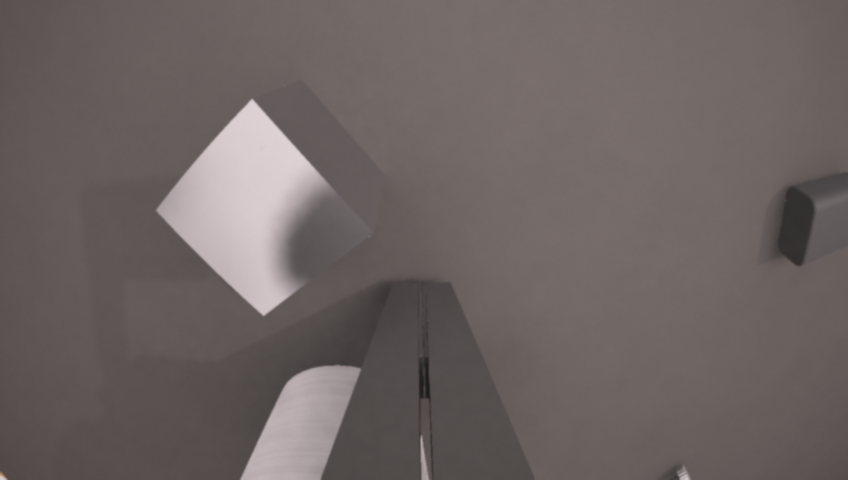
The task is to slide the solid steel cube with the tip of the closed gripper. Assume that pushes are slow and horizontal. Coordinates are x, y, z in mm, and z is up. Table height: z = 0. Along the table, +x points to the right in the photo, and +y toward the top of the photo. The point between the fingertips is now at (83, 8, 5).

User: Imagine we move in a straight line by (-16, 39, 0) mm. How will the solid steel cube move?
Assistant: It slides, and turns counterclockwise by about 25° (seen from above).

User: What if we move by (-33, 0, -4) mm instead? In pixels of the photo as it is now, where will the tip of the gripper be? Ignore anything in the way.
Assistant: (319, 295)
